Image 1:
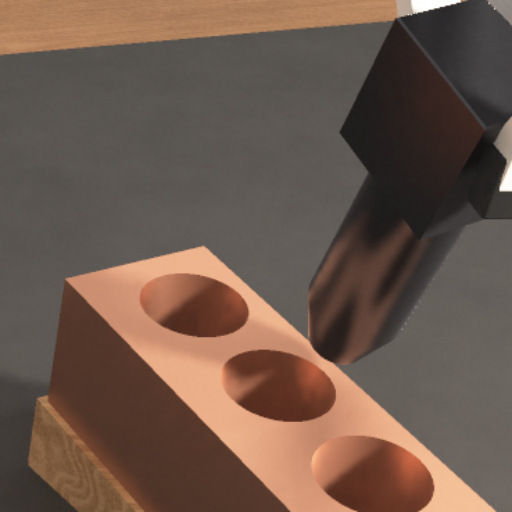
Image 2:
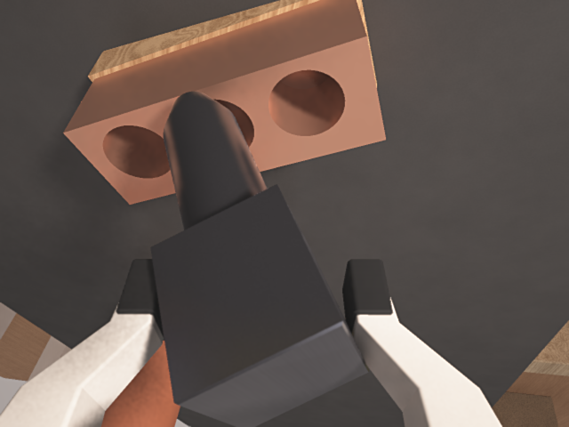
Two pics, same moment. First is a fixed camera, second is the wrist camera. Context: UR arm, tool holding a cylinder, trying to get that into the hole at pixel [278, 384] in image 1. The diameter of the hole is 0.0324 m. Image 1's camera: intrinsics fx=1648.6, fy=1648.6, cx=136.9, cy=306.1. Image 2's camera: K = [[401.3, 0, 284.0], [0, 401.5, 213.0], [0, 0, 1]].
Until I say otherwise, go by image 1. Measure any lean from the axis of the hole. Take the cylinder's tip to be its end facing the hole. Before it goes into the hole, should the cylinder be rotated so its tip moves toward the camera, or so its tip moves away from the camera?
It should be rotated so its tip moves toward the camera.
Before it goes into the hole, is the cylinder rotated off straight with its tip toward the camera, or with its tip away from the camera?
It's rotated with its tip away from the camera.
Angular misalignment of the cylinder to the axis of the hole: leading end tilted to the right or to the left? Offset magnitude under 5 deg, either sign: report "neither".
left
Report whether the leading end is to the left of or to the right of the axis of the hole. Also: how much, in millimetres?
12.6 mm right
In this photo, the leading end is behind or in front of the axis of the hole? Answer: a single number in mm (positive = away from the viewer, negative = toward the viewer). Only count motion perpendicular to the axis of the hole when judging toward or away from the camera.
13.9
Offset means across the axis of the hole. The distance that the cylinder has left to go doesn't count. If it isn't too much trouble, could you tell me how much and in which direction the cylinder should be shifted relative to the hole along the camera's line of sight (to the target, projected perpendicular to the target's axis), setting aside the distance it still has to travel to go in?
13.9 mm toward the camera
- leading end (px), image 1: (336, 339)
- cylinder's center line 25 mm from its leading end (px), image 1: (367, 286)
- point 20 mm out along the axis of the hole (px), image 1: (292, 326)
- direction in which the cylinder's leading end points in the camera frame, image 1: [-0.23, 0.58, 0.78]
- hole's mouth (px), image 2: (218, 130)
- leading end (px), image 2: (193, 110)
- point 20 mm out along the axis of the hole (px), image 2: (213, 160)
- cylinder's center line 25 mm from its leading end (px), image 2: (206, 147)
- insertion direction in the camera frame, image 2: [0.00, -0.75, 0.66]
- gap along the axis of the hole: 10.0 mm
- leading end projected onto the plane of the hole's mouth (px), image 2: (197, 96)
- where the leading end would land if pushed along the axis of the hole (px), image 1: (329, 368)
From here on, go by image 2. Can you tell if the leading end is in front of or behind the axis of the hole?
in front
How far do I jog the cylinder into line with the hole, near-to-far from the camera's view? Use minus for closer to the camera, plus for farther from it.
+14.8 mm
